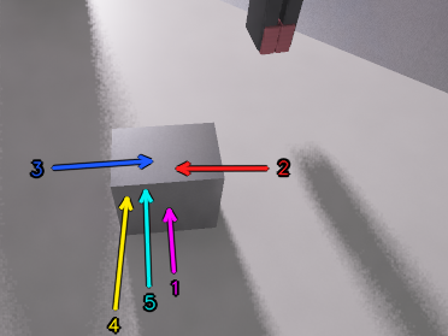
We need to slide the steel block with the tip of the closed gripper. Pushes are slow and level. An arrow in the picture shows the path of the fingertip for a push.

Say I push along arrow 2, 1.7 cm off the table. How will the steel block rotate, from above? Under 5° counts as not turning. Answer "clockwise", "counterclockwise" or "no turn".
counterclockwise
